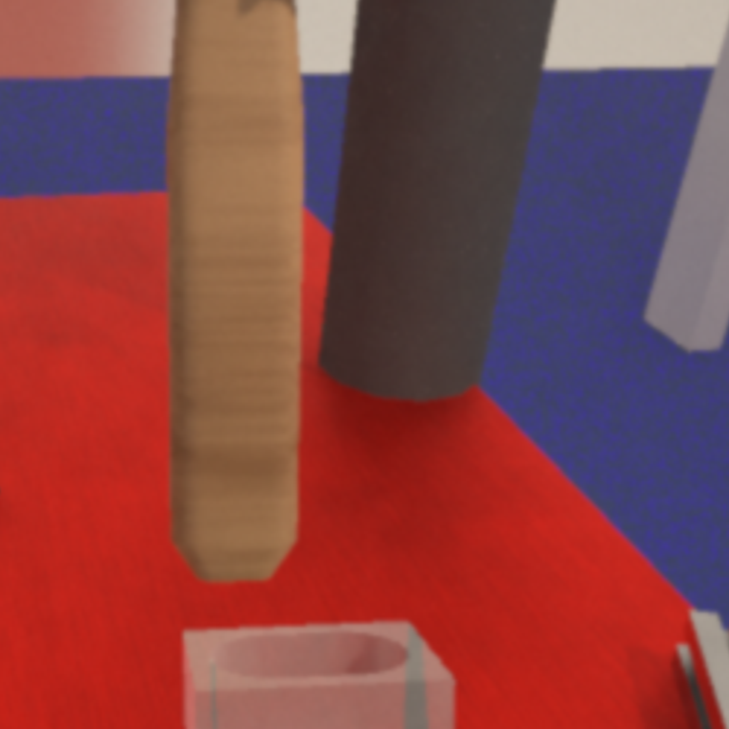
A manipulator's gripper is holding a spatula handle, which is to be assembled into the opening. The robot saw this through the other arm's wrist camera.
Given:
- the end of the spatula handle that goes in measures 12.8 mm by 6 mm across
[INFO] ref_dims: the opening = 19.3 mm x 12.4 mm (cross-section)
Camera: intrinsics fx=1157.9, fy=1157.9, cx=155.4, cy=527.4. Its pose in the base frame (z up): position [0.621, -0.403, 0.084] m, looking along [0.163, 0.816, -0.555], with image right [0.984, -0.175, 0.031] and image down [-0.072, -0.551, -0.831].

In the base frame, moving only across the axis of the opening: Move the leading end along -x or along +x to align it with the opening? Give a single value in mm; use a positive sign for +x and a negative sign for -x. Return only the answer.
+6

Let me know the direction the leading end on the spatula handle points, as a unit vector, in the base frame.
[-0.02, -0.34, -0.94]

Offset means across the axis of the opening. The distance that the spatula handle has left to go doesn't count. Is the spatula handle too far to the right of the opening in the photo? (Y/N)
N

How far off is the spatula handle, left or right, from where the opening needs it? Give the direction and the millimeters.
8 mm left

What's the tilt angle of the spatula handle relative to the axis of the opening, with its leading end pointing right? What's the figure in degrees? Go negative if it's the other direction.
-1

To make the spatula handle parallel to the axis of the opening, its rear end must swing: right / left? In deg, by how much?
Left, 1 deg

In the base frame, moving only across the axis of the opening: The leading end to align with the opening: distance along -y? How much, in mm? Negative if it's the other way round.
+7

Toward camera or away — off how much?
6 mm away from the camera.
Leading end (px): (233, 575)
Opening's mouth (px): (309, 653)
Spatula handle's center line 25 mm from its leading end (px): (234, 328)
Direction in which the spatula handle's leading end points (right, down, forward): [0.01, 0.97, 0.24]
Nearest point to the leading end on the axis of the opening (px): (309, 593)
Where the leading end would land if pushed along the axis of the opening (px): (234, 633)
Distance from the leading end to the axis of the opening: 10 mm
